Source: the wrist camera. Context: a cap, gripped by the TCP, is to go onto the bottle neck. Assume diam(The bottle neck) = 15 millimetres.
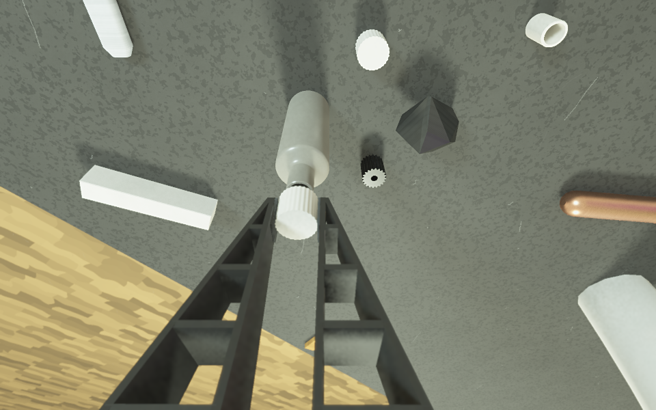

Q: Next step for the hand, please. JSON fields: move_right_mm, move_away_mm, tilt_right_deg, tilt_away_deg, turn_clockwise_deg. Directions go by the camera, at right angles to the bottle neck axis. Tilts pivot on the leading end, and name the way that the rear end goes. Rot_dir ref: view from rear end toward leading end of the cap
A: {"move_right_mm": -0.1, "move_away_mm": -0.6, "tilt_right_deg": 0, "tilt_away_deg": 0, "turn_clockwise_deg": 0}

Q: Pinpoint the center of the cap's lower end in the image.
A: (298, 201)

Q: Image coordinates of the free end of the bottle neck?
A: (299, 192)

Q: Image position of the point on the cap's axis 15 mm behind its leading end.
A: (296, 221)

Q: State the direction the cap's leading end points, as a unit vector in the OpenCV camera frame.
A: [0.00, -0.66, 0.75]

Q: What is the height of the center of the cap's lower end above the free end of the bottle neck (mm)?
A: 6.8 mm

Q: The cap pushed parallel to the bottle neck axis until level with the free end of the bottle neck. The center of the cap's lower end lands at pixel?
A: (299, 193)
